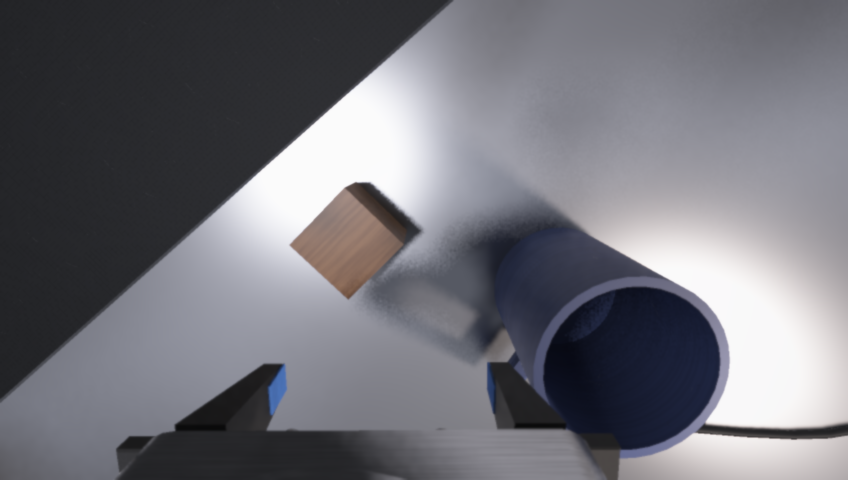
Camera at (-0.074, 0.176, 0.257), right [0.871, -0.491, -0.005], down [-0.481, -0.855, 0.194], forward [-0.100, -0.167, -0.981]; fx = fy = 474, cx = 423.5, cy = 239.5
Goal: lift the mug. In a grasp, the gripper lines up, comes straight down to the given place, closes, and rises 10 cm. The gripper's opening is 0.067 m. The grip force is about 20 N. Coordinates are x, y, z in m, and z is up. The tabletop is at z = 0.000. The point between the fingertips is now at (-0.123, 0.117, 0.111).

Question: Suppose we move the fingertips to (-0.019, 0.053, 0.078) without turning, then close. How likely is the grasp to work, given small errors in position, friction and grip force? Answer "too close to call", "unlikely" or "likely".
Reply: likely
